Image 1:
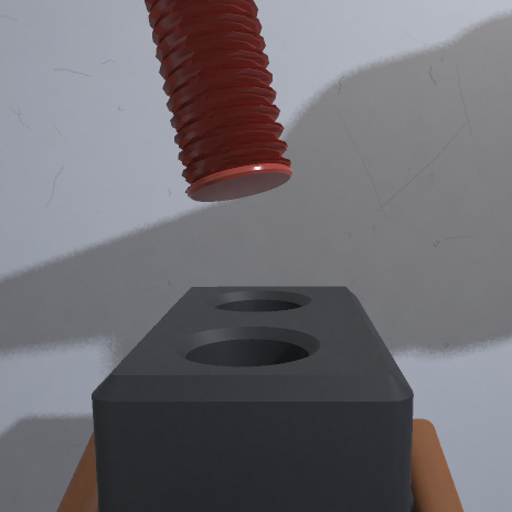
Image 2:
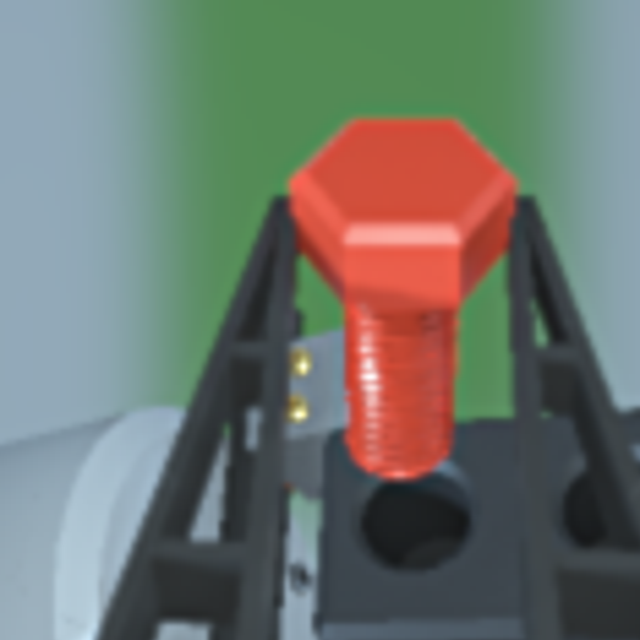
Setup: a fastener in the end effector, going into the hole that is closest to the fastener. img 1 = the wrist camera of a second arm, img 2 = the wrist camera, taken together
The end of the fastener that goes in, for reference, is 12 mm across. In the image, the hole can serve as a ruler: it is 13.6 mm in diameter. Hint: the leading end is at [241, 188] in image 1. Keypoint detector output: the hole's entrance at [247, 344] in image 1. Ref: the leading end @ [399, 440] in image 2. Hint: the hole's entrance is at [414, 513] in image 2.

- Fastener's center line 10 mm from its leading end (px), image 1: [221, 98]
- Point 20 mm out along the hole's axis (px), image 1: [244, 157]
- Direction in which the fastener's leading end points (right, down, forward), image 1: [0.21, 0.98, -0.04]
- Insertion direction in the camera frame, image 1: [0.01, 0.99, 0.16]
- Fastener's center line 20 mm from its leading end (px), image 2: [400, 314]
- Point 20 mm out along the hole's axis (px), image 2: [379, 432]
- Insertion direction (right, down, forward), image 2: [0.30, 0.53, 0.79]
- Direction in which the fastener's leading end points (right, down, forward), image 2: [0.08, 0.70, 0.71]
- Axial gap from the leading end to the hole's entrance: 16.9 mm
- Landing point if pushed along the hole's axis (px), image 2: [427, 508]
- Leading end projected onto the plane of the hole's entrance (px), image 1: [243, 340]
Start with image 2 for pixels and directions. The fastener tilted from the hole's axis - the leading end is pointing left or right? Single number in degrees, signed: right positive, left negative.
-15
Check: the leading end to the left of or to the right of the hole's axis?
Right
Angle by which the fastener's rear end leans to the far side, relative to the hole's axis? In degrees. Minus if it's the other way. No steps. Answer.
7
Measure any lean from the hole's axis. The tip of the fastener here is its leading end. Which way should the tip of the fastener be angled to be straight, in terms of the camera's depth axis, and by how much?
Away from the camera, 7°
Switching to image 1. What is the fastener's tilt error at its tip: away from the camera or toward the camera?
The tip is off by 12° toward the camera.
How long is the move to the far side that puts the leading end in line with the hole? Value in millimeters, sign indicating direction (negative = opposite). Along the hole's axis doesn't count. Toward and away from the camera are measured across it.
-1.6
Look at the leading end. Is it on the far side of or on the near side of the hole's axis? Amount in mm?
1.6 mm to the far side
